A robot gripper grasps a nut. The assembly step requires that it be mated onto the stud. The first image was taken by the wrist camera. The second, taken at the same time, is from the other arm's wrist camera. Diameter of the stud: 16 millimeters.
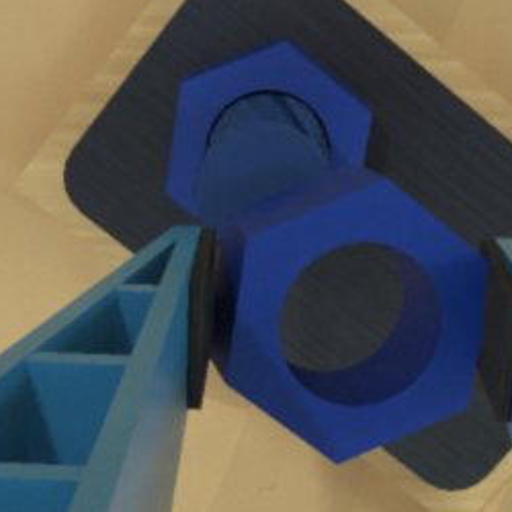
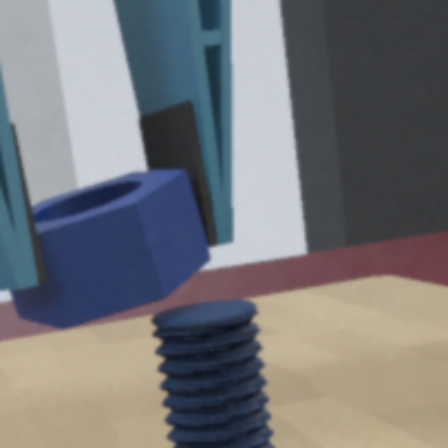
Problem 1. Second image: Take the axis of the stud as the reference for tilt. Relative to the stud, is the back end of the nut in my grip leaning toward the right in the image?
No

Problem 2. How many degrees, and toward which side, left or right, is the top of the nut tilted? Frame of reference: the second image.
9.2 degrees, left

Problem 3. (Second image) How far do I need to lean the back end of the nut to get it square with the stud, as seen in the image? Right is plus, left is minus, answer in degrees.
9.2°

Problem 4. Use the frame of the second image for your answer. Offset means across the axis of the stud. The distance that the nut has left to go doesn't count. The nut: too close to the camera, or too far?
Too far

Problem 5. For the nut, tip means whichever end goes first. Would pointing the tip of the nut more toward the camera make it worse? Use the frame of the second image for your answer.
No

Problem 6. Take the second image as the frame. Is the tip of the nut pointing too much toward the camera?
No

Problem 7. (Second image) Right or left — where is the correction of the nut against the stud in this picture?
Right

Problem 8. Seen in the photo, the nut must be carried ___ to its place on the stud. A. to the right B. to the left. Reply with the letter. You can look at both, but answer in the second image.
A
